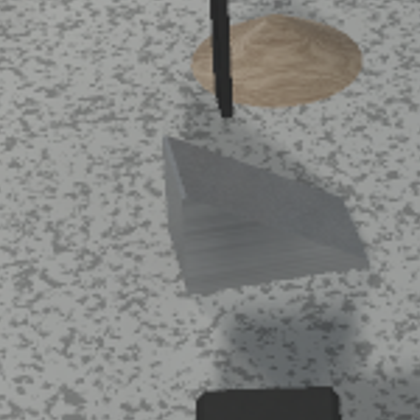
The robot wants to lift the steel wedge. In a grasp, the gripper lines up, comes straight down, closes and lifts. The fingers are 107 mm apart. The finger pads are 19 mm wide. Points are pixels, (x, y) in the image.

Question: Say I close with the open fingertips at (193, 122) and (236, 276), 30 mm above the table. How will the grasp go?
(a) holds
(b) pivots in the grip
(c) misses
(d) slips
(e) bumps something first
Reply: a
